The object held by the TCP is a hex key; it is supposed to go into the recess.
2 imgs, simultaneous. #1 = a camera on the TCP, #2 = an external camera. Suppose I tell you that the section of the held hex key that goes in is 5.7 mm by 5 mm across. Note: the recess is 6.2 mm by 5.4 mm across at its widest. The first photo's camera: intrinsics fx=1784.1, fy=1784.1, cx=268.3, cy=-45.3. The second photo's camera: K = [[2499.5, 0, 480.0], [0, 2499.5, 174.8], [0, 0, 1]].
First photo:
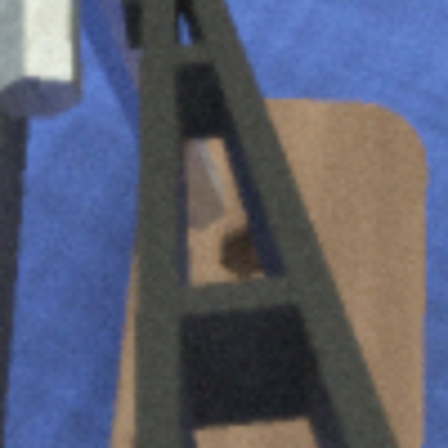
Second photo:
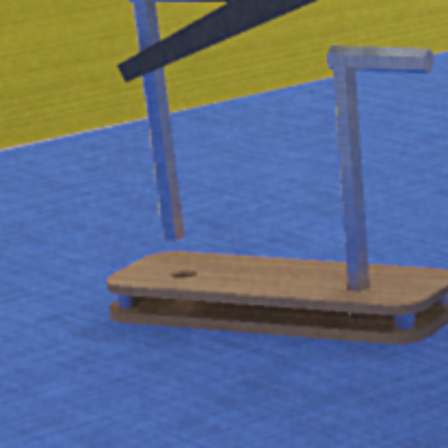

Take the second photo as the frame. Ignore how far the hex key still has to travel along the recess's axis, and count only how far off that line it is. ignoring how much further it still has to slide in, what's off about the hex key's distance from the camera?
it's too close
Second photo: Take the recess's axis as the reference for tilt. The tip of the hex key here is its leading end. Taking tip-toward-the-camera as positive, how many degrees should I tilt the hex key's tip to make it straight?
6 degrees
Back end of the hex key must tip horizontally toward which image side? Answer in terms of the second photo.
Right
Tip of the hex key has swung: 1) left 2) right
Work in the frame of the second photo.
2
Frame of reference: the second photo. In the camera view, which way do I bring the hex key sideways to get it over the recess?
To the right
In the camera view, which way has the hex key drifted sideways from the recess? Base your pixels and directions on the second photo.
To the left
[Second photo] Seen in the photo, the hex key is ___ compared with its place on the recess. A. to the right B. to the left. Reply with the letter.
B
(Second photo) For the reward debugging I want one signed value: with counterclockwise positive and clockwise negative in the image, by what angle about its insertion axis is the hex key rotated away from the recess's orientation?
9°
